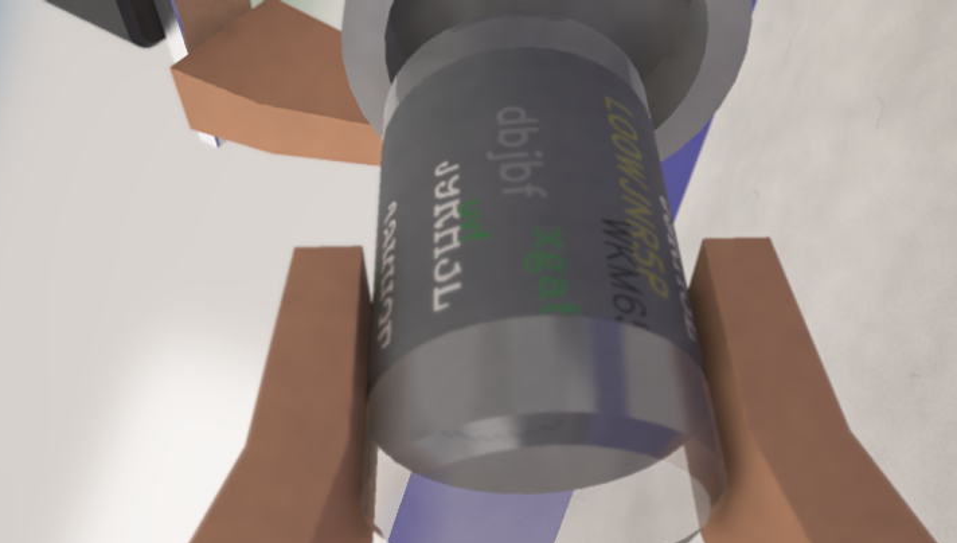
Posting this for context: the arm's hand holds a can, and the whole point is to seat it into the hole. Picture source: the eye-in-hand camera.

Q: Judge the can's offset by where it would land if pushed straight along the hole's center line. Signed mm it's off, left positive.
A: 4.9 mm
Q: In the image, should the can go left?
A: No
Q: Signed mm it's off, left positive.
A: 4.9 mm
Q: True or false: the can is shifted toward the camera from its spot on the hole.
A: False
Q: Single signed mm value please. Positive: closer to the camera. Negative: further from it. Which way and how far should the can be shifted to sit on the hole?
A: 8.6
